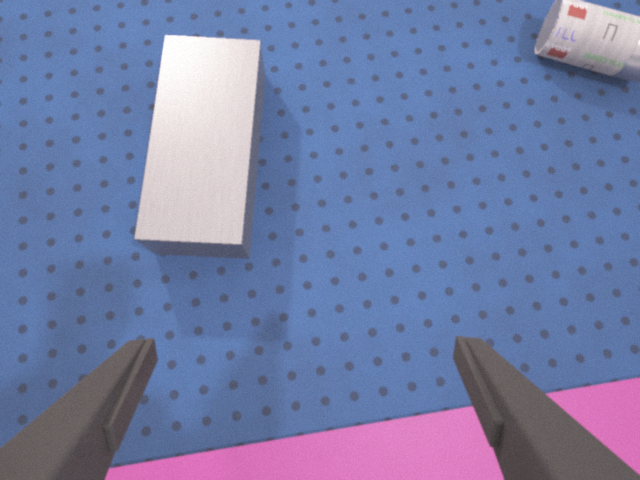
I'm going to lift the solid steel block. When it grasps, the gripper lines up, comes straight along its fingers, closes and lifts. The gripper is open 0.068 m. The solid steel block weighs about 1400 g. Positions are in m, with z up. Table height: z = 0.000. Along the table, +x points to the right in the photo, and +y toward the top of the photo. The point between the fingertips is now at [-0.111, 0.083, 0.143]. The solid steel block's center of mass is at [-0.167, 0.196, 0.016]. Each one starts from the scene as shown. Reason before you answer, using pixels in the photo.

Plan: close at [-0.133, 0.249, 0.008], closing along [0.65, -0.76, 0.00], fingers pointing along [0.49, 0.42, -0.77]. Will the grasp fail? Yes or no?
Open fingertips: [238, 33] and [310, 110]
Their height above the table: 0.008 m
Way in: clear.
The fingers overlap it by 0.033 m from their tips.
They meet a corner or a slope.
That's too steep for friction to hold.
Answer: Yes

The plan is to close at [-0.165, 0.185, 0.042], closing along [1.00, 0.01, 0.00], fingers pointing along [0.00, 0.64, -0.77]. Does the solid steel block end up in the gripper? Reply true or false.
Open fingertips: [128, 142] and [268, 143]
Their height above the table: 0.042 m
Way in: clear.
Between the pads: nothing. They close 0.010 m short of it.
Answer: false

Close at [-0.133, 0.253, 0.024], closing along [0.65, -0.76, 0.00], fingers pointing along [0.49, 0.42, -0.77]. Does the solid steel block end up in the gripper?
Open fingertips: [234, 7] and [311, 88]
Their height above the table: 0.024 m
Way in: clear.
The fingers overlap it by 0.012 m from their tips.
They meet a corner or a slope.
That's too steep for friction to hold.
Answer: No

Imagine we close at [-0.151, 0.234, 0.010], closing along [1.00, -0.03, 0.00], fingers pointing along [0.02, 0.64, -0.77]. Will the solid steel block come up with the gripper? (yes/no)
Open fingertips: [182, 89] and [300, 93]
Their height above the table: 0.010 m
Way in: a finger hits the solid steel block at [165, 102].
Answer: no

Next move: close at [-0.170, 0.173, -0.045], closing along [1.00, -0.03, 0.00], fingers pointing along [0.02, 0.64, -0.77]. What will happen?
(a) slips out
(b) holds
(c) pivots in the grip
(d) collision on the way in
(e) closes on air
Open fingertips: [167, 218] and [271, 221]
Their height above the table: -0.045 m
Way in: a finger hits the table at [132, 265].
Answer: d

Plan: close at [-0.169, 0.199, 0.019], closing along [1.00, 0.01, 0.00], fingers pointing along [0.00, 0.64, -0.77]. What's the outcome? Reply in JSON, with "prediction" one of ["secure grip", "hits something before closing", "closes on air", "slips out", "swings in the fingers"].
Open fingertips: [140, 139] and [266, 139]
Their height above the table: 0.019 m
Way in: clear.
The fingers overlap it by 0.020 m from their tips.
Width at the pads: 0.051 m
Once gripped, the pads press on it head-on.
Weight: about 1400 g
Center of mass: [207, 147]
The pads can hold that.
Answer: {"prediction": "secure grip"}
